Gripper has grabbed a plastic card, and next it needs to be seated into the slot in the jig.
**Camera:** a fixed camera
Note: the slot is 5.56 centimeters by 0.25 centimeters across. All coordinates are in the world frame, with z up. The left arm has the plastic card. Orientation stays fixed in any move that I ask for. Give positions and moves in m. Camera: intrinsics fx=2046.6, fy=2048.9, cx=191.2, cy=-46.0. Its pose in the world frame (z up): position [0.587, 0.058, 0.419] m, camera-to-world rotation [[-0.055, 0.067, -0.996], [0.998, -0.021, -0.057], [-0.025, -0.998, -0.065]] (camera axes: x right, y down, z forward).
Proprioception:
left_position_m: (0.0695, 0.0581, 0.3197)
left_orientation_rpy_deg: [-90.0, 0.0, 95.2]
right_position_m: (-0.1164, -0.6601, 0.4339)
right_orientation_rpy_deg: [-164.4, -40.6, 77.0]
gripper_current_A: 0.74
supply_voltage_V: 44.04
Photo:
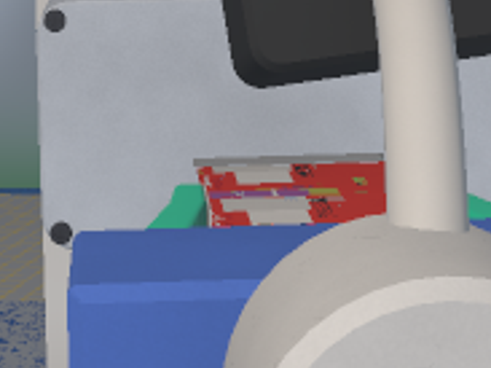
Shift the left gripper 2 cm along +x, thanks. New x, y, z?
(0.0895, 0.0581, 0.3197)
